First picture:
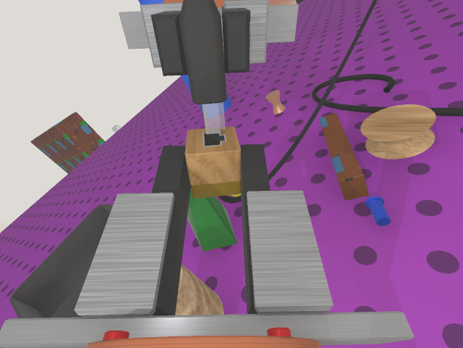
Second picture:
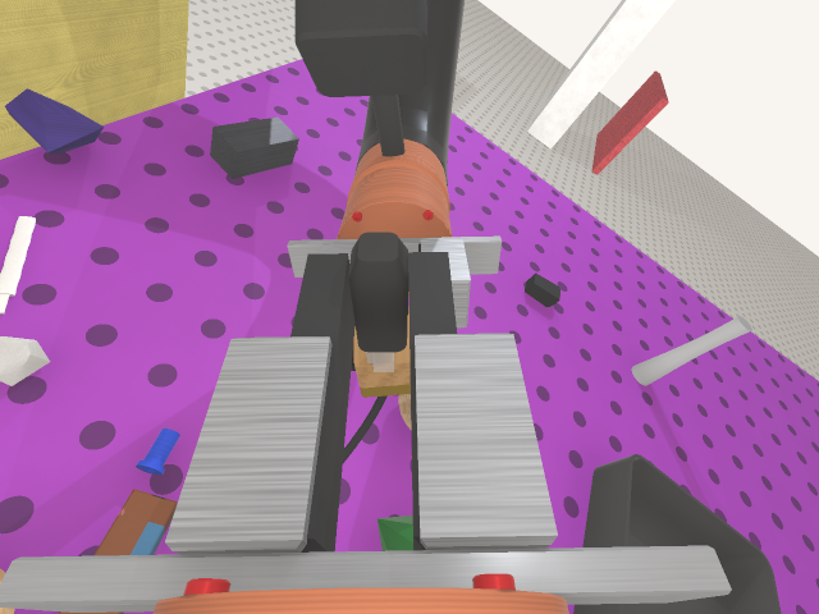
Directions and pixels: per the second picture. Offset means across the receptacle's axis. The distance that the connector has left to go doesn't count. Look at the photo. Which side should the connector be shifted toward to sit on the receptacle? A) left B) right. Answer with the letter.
B
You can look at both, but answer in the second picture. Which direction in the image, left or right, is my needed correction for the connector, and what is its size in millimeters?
Right, 1.6 mm
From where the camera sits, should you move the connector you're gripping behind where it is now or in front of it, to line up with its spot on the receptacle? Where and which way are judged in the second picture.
Behind
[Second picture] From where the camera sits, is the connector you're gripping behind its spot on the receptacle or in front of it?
In front
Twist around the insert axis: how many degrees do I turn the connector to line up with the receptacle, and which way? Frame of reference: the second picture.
4.3°, counterclockwise
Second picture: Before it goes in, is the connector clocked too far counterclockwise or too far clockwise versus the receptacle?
clockwise
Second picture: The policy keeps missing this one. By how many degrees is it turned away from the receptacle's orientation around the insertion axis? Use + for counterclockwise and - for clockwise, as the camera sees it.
-4.3°
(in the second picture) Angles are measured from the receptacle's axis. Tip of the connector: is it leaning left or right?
Left.
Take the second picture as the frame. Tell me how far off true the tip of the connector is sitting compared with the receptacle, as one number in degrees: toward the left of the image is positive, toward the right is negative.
1.6°
